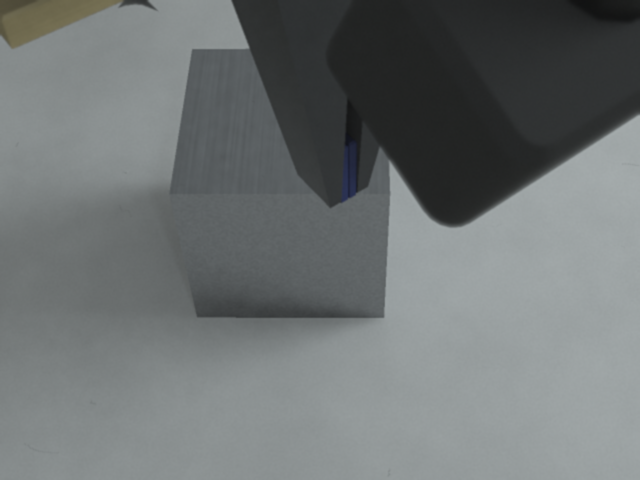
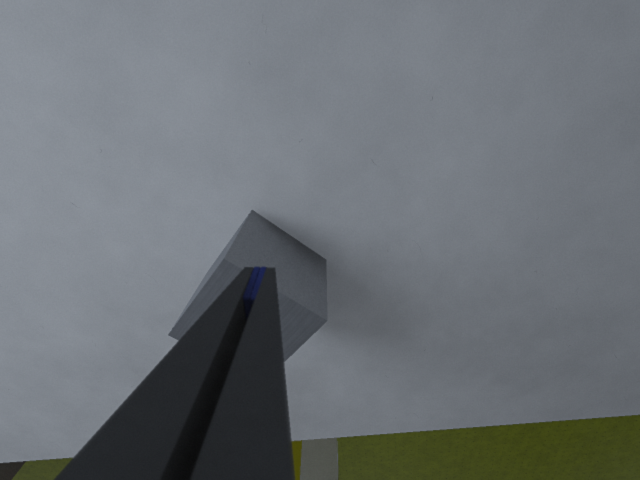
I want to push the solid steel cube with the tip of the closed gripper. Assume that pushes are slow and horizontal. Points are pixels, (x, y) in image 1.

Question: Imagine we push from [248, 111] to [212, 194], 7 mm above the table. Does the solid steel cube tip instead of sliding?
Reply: No
